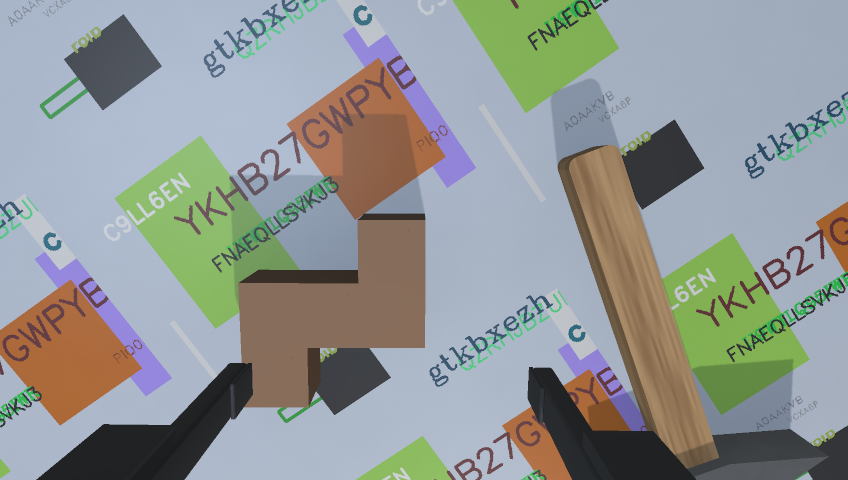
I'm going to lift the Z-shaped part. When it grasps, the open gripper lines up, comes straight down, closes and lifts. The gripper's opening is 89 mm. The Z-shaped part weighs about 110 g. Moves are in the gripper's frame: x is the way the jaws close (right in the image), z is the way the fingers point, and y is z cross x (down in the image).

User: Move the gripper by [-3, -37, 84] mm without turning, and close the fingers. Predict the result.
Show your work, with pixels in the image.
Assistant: Open fingertips: [299, 231] and [489, 235]
Their height above the table: 14 mm
Way in: clear.
The fingers overlap it by 16 mm from their tips.
Width at the pads: 29 mm
Once gripped, the pads press on it head-on.
Weight: about 110 g
Center of mass: [337, 306], 45 mm horizontally from the middle of where it's gripped
The pads can hold that.
Answer: It's held firmly, and lifts cleanly.

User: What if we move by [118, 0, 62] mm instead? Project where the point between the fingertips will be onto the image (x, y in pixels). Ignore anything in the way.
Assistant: [665, 328]

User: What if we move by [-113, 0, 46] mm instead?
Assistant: [118, 331]

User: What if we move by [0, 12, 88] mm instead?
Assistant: [399, 333]

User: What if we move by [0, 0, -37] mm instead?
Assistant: [383, 437]

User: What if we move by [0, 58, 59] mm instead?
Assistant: [396, 451]

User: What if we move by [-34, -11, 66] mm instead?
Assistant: [322, 297]

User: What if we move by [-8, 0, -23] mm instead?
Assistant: [357, 413]
